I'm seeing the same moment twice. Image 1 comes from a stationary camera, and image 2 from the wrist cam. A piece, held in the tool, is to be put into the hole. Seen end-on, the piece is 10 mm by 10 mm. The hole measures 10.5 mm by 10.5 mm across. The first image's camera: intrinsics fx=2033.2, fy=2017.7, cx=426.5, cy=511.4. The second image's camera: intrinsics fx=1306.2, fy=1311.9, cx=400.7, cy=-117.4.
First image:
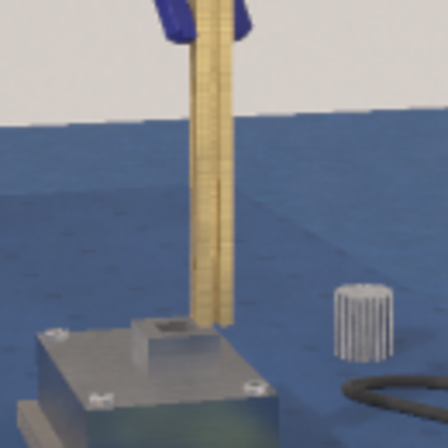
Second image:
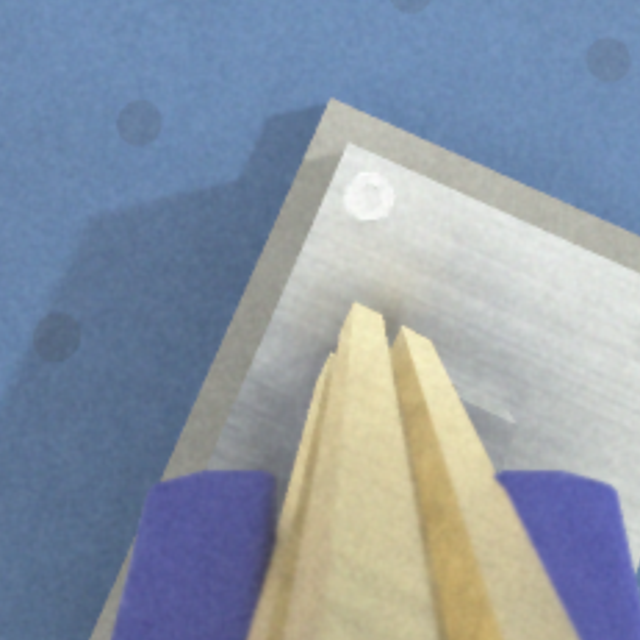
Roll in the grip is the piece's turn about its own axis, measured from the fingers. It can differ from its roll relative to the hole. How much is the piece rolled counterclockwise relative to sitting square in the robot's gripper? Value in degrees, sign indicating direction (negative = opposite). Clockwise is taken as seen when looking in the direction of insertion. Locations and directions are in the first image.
-26
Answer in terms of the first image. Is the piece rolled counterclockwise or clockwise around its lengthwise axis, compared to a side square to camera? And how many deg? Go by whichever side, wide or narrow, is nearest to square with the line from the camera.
Unclear from this view: somewhere between 7° clockwise and 40° counterclockwise. A closer look or another angle would help.
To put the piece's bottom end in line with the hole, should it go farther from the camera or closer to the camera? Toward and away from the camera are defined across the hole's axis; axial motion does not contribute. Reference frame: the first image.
Farther
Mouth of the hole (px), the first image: [175, 326]
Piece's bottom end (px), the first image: [212, 321]
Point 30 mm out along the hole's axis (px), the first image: [173, 226]
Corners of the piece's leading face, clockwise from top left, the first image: [191, 318], [225, 316], [233, 325], [198, 327]
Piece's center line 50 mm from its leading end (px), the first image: [211, 150]
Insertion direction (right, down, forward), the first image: [-0.03, 0.94, 0.35]
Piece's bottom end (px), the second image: [373, 360]
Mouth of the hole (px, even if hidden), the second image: [401, 475]
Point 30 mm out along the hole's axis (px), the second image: [410, 537]
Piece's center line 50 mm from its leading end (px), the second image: [378, 431]
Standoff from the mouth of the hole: 3.9 mm
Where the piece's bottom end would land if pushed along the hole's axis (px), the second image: [373, 357]
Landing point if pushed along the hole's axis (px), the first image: [212, 334]
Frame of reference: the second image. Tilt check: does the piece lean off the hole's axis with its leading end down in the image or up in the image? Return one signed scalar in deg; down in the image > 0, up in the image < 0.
0
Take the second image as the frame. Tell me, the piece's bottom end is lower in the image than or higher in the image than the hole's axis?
Higher
